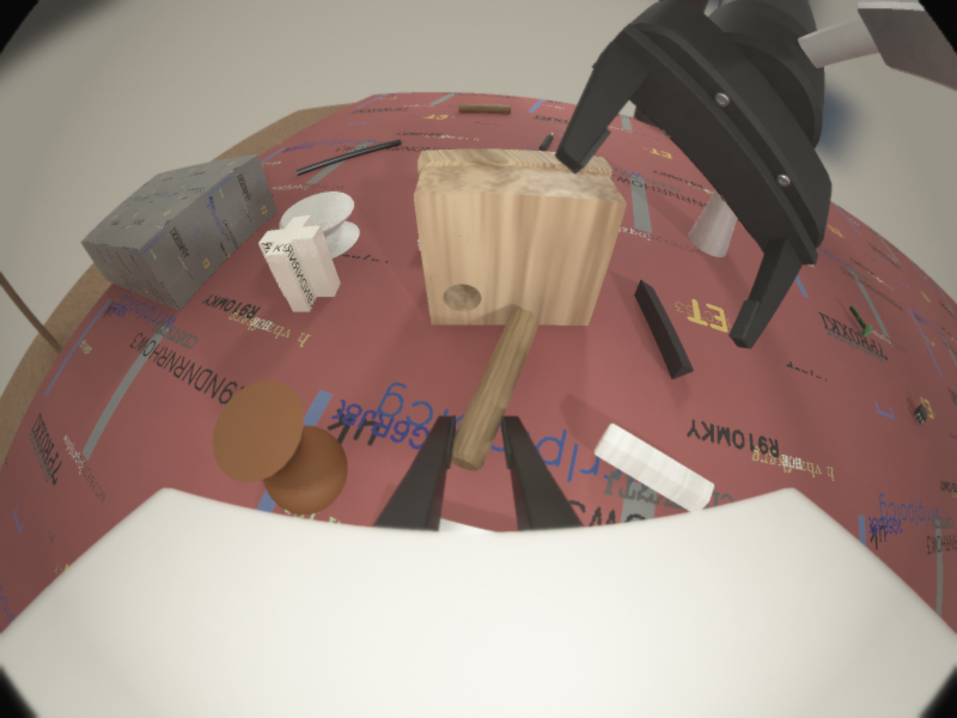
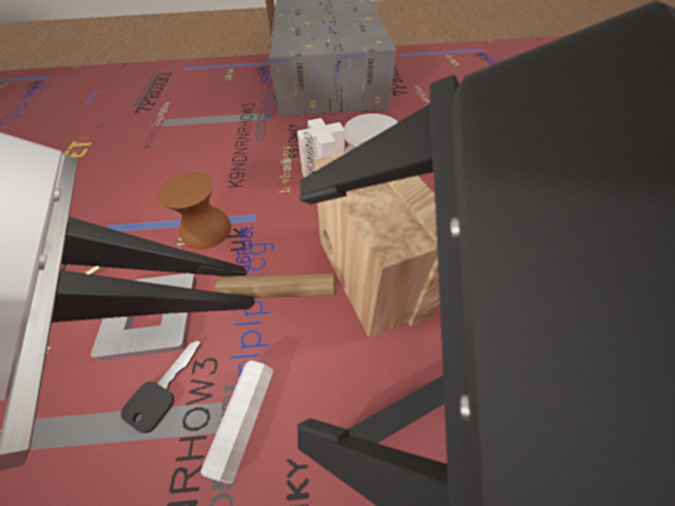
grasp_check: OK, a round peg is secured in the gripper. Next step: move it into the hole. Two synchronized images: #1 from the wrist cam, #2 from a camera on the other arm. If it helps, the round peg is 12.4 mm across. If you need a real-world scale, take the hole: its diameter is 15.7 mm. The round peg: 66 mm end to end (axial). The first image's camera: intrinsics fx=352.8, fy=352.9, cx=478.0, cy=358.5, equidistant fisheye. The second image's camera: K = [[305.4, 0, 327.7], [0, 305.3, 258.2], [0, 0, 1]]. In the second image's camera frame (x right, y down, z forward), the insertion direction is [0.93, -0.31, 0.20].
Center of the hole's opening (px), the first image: [462, 298]
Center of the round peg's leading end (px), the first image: [525, 317]
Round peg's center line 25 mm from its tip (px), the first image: [505, 364]
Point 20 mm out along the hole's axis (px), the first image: [460, 335]
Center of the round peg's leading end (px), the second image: [336, 284]
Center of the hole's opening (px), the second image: [327, 242]
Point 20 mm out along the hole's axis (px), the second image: [295, 252]
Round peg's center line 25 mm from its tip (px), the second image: [291, 285]
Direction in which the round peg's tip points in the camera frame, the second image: [1.00, -0.03, -0.03]
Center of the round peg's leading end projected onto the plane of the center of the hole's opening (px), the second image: [345, 281]
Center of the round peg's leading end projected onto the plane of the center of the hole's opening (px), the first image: [524, 308]
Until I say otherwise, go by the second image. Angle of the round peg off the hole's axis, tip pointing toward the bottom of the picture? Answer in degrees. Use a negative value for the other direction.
17
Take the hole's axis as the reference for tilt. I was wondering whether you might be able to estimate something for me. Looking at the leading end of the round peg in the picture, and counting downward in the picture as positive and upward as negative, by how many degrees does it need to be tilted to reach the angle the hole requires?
-17°
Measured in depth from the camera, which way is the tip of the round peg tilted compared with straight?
Toward the camera
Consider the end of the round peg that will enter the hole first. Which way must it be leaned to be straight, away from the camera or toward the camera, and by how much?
Away from the camera, 13°
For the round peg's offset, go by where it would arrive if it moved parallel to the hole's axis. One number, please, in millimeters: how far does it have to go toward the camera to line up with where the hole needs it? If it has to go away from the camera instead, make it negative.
-10.0 mm
